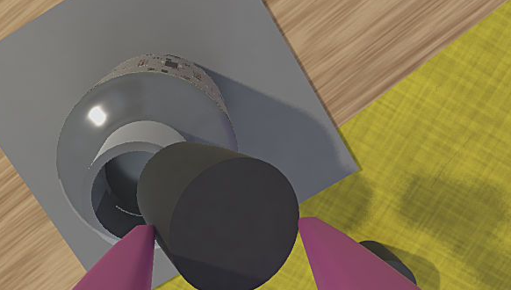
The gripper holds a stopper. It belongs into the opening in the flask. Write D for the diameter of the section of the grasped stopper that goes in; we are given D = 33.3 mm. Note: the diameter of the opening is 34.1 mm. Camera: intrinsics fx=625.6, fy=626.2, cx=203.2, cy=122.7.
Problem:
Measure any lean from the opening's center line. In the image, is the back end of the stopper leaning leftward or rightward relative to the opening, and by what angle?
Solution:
Rightward, 21°
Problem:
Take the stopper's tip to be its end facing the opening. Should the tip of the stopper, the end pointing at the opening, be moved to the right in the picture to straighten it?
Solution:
Yes
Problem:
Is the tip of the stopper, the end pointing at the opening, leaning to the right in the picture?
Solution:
No
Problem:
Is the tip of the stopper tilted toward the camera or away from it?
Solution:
away
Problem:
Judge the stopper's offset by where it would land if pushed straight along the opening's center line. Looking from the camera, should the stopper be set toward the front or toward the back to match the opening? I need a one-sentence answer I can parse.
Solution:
It should be set toward the back.
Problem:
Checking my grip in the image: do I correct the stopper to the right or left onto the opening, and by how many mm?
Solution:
Left, 14.0 mm
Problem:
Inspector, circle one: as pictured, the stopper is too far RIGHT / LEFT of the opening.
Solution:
Right
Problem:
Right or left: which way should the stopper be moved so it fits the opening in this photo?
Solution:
left
